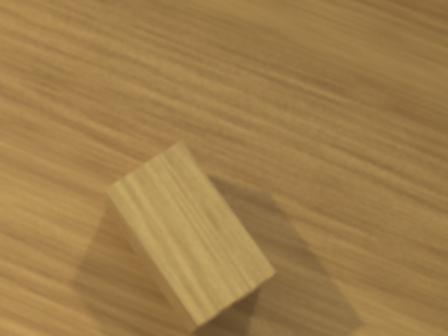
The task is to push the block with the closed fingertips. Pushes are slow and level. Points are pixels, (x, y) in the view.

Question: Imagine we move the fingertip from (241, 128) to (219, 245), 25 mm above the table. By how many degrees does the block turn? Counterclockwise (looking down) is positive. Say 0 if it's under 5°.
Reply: -22
